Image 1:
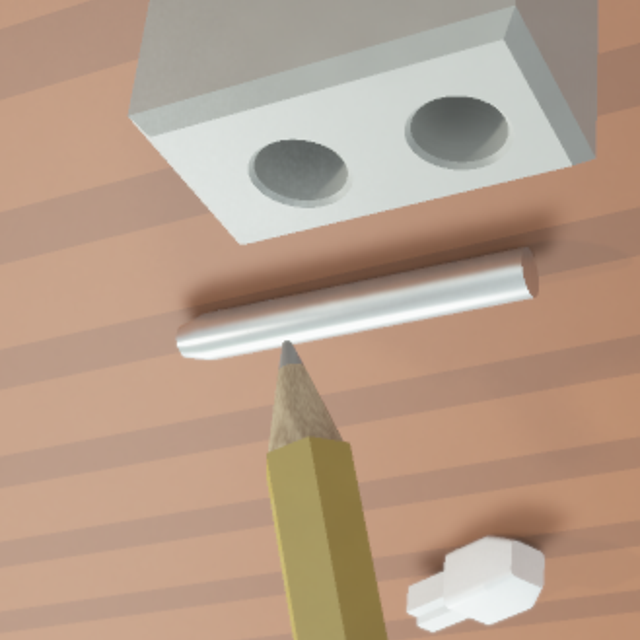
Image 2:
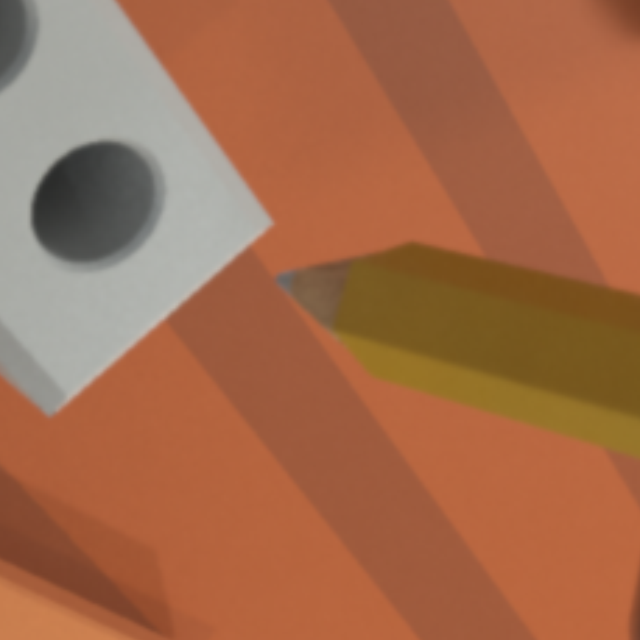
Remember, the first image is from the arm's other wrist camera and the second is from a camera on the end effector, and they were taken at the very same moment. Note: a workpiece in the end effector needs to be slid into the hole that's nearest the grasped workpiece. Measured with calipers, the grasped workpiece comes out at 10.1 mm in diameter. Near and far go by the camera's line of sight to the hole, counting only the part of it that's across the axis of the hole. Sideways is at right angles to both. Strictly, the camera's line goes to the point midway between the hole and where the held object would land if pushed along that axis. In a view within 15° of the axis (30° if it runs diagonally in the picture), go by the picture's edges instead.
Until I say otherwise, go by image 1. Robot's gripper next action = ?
Swing the workpiece's tail end 15° to the left, pivoting on its leading end. Move the workpiece 1 mm to the left and 4 mm nearer to the camera. Then guide it straight in.
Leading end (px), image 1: [286, 342]
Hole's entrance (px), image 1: [300, 174]
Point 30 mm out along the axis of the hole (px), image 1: [272, 406]
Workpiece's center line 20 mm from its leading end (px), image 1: [316, 508]
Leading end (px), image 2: [281, 279]
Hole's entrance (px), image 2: [97, 205]
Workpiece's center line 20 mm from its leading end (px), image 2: [439, 321]
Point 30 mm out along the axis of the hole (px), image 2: [309, 360]
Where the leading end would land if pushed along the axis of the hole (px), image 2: [149, 186]
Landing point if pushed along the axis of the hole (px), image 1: [303, 200]

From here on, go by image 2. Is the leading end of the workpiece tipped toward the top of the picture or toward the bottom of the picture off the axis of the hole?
Down

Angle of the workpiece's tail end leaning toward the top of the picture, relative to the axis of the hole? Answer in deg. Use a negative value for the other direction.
11

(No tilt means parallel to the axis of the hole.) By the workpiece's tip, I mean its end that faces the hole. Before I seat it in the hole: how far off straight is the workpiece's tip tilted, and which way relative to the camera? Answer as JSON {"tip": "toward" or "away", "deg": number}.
{"tip": "away", "deg": 10}
